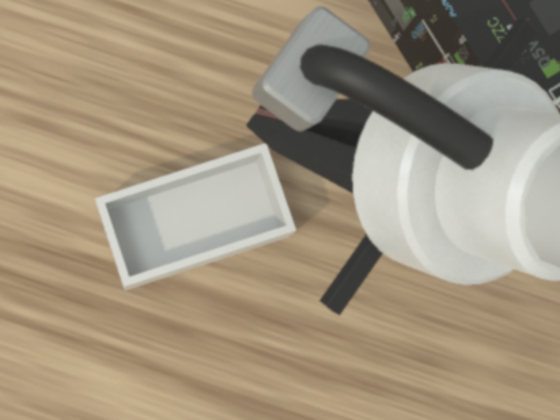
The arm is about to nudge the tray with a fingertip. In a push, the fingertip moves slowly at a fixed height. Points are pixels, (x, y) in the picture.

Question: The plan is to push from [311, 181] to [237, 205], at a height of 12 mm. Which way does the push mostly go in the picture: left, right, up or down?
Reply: left

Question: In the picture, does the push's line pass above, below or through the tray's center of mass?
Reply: Through it

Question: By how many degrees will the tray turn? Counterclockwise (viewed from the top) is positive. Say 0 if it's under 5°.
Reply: 0
